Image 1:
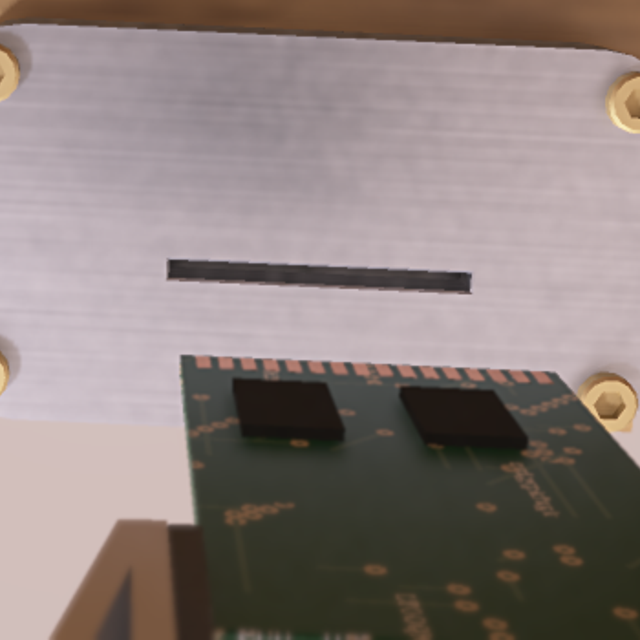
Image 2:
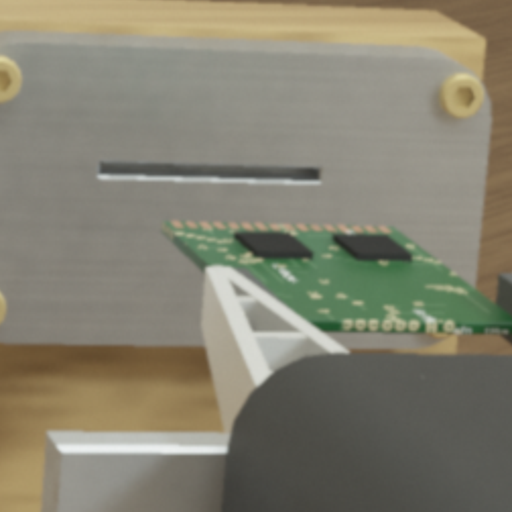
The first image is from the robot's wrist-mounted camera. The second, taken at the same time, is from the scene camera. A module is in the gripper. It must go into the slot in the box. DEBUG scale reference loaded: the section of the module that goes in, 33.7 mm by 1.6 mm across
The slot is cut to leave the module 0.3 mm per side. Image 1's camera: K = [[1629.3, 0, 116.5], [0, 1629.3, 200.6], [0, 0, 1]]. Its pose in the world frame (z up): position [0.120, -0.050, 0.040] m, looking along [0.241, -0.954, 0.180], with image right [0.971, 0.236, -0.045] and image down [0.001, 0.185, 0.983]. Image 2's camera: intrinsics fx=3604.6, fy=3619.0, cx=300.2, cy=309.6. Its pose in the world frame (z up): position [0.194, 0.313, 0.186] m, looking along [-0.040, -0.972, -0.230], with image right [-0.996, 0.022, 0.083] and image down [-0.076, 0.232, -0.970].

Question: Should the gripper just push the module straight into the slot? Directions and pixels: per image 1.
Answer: Yes. It's lined up and straight, so slide it straight in.
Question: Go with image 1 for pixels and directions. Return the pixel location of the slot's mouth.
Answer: [320, 275]
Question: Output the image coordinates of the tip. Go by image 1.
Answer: [366, 371]
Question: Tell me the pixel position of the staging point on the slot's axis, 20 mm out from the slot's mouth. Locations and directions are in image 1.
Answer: [343, 320]
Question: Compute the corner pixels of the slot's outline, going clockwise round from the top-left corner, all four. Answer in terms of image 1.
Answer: [169, 259], [472, 273], [470, 292], [168, 278]
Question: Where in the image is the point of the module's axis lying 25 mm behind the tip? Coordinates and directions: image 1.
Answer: [414, 466]
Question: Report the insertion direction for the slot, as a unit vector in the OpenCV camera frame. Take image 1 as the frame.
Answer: [0.01, -0.18, 0.98]
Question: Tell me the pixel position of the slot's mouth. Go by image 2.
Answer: [211, 172]
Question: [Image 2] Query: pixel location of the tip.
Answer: [278, 229]
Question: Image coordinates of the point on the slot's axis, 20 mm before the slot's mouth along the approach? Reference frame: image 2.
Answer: [244, 201]
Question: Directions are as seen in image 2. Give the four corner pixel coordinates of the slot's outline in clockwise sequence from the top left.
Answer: [100, 161], [321, 168], [319, 182], [99, 176]
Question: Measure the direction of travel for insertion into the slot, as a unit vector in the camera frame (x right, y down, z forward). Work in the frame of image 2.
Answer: [-0.26, -0.24, 0.93]
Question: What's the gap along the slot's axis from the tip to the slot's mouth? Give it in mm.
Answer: 38.3 mm
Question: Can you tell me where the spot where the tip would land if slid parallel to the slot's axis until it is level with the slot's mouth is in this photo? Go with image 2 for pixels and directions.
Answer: [212, 172]
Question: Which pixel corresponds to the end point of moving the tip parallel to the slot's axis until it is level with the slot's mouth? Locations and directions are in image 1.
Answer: [318, 275]
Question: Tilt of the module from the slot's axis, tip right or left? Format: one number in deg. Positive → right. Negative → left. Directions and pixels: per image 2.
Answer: -0.1
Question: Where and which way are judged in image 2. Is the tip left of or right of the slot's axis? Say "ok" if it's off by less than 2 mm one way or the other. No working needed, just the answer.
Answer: ok
